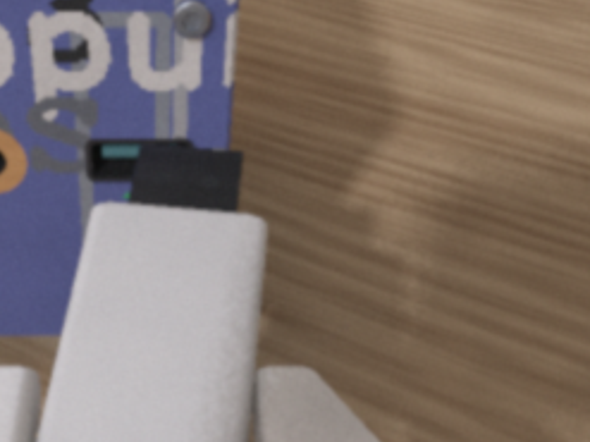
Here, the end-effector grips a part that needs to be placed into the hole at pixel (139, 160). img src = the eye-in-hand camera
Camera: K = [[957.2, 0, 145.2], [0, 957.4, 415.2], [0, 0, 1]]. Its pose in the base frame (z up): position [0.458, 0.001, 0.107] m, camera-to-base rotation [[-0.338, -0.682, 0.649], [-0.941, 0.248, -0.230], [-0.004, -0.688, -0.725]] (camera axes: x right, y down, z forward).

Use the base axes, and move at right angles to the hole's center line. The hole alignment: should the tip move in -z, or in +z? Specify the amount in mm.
7.0 mm -z
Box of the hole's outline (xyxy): [90, 143, 188, 178]

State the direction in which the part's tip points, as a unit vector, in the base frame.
[0.87, -0.46, 0.16]
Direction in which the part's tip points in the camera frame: [0.14, -0.82, 0.55]
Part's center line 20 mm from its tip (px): [170, 289]
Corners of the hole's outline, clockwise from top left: [90, 143], [188, 143], [187, 177], [92, 178]
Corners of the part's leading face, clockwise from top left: [139, 141], [244, 149], [241, 180], [140, 171]

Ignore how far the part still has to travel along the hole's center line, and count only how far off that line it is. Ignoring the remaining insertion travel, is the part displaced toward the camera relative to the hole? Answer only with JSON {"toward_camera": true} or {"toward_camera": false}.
{"toward_camera": true}

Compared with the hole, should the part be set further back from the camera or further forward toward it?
Further back

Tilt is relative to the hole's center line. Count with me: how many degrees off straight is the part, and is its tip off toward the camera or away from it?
9 degrees, toward the camera.

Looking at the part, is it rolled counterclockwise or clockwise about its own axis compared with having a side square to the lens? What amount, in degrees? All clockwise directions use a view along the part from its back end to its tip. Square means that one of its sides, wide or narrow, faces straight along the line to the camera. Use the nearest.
6° counterclockwise
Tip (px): [191, 160]

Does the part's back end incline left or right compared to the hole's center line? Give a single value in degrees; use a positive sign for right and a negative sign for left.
-8

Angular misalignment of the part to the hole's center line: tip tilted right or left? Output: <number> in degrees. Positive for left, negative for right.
-8

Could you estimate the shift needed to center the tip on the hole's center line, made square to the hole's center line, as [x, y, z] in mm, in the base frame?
[2.1, 5.8, -7.0]
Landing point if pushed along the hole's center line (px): [188, 111]

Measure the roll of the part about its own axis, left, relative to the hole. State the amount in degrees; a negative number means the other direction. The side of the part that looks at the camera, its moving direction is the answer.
0

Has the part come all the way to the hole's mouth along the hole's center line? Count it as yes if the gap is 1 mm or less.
No

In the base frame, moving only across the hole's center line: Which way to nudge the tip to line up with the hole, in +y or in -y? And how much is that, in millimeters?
5.8 mm +y
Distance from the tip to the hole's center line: 9.3 mm
